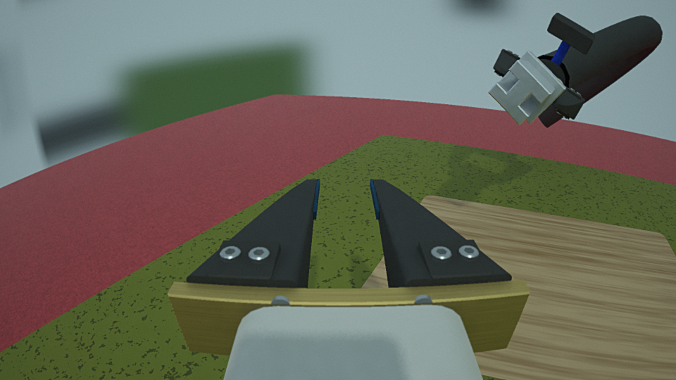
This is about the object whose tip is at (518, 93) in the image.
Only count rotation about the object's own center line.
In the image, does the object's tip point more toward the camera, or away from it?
Toward
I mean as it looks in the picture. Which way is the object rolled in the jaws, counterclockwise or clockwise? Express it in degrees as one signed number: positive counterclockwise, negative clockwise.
-15
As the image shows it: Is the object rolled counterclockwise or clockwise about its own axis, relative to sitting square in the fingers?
Clockwise
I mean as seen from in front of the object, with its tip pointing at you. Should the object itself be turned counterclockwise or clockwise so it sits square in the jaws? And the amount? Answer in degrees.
Counterclockwise, 15°
